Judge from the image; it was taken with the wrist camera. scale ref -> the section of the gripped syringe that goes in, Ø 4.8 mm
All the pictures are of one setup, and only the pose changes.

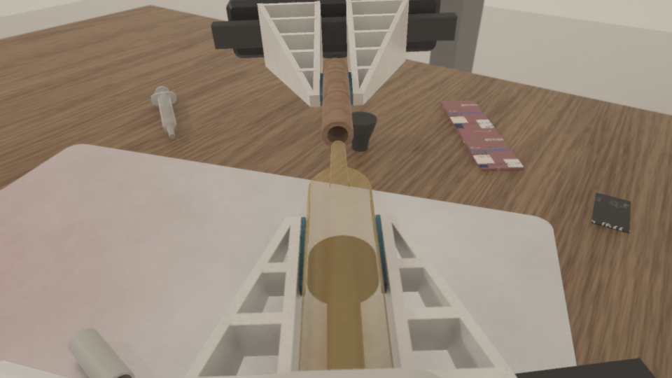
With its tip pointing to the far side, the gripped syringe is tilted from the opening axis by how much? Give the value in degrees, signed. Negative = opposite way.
0
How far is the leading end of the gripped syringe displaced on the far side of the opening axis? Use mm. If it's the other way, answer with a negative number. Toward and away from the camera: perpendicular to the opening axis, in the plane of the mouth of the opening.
-0.1

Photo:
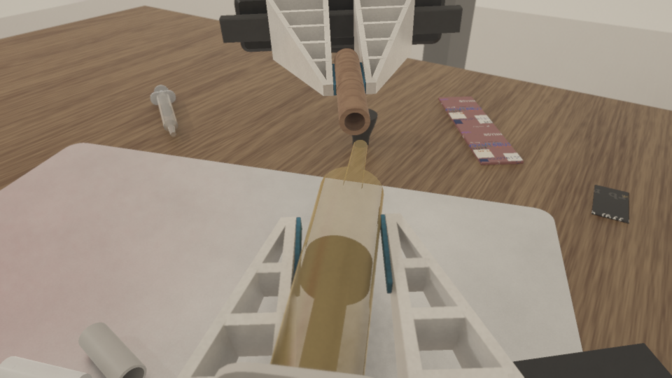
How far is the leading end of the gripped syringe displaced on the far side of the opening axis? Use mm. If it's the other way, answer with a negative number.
1.5

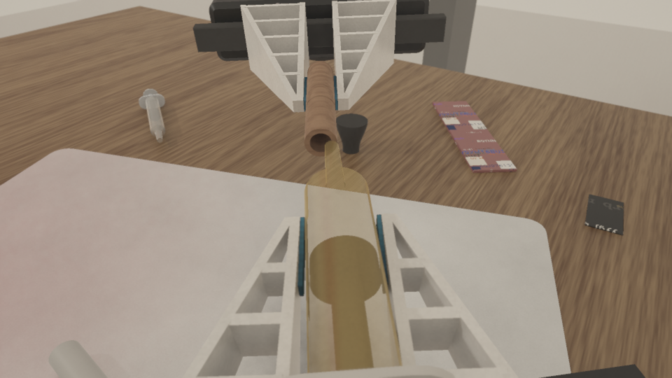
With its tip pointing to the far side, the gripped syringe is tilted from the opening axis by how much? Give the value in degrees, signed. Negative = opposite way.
0
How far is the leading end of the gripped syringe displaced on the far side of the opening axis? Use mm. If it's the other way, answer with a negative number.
1.1

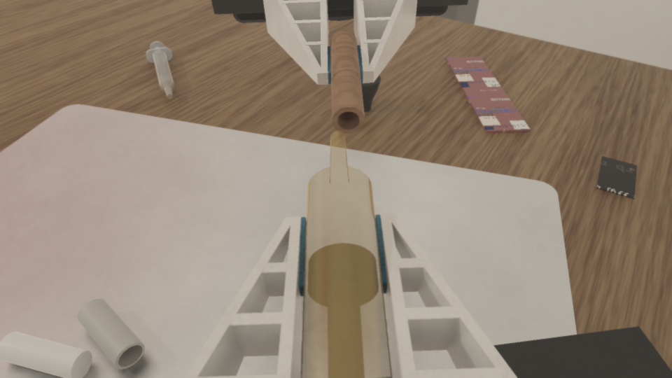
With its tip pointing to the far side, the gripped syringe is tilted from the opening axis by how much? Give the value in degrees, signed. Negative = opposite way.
0
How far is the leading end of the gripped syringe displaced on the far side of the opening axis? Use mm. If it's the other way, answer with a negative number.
2.1

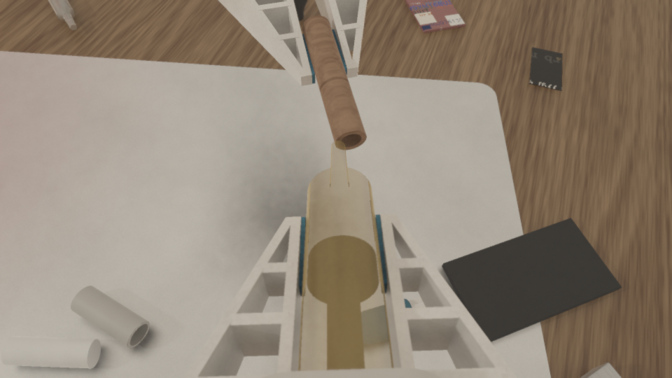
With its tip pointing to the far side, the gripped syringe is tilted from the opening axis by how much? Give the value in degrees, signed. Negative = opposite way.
26

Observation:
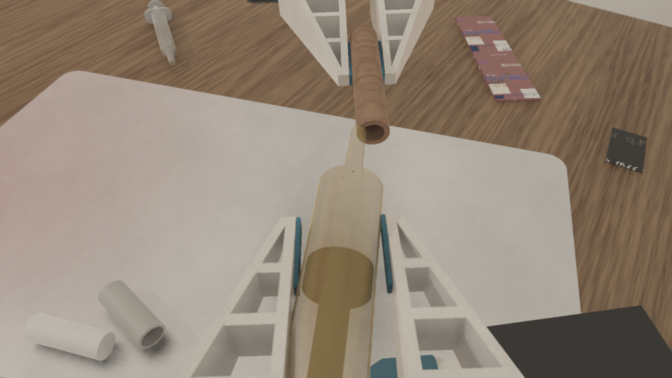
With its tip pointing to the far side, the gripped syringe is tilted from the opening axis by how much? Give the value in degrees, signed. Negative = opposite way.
4
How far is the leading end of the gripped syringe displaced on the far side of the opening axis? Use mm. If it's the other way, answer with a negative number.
-1.7
